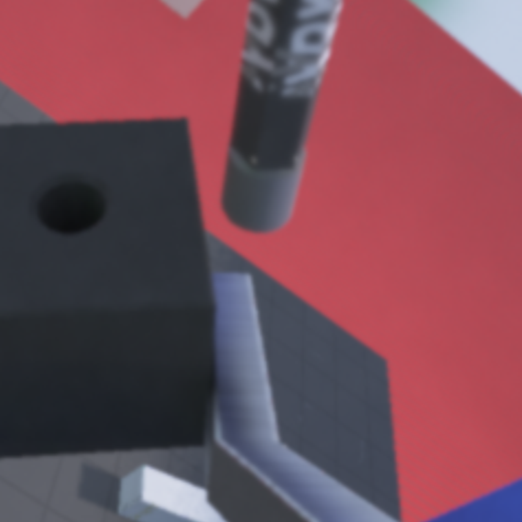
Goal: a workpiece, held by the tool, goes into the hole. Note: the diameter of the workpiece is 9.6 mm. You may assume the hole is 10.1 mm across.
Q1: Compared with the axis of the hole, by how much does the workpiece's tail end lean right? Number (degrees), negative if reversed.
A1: +2
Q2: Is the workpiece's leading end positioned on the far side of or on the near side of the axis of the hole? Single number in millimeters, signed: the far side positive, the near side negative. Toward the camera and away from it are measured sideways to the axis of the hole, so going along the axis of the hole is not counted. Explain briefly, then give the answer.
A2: Leading end at (255, 208), hole at (71, 202)
Gap along the axis ≈ 4.0 mm
Pushed straight in, it lands at (253, 227)
Its miss has a component of 22.5 px to the near side
Scale that way ≈ 5.39 px/mm
Offset = 22.5 / 5.39 = 4.2 mm
=> -4.2
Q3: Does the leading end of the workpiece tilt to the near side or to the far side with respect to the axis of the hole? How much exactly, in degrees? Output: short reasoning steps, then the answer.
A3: If it were straight, the workpiece would be seen about 43° from end-on
It's seen about 38° from end-on
Its tail end leans 43 - 38 = 5° to the near side, so its leading end points to the far side
=> 5 degrees to the far side
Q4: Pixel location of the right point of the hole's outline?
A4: (106, 203)
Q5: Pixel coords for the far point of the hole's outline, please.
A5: (74, 177)
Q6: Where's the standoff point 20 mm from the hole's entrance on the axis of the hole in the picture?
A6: (61, 94)
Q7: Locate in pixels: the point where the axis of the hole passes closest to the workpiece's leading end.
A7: (69, 182)
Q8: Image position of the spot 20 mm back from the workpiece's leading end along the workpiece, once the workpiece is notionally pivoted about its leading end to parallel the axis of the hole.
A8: (269, 93)
